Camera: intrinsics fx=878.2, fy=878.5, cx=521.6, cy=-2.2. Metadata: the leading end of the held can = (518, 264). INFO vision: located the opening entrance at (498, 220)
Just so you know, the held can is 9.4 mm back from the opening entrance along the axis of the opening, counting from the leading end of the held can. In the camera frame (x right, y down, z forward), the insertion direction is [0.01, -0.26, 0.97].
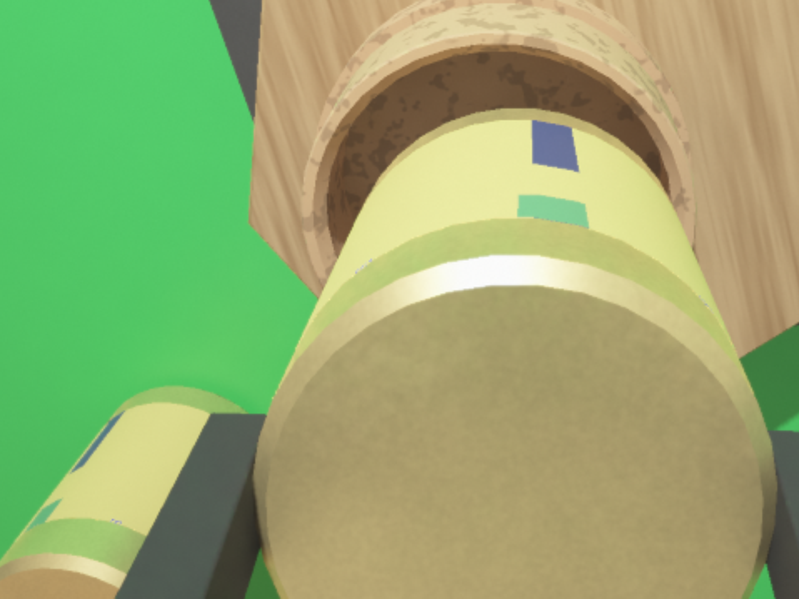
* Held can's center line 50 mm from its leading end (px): (515, 468)
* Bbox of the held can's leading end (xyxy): [366, 117, 669, 402]
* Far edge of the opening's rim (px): (490, 370)
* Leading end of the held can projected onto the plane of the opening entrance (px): (519, 234)
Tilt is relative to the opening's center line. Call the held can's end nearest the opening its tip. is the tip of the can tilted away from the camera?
yes
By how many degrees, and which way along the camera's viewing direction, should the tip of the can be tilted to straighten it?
6° toward the camera
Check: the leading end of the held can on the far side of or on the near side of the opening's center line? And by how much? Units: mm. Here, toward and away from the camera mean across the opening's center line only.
Far side, 2.5 mm
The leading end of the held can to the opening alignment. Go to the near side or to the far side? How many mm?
Near side, 2.5 mm
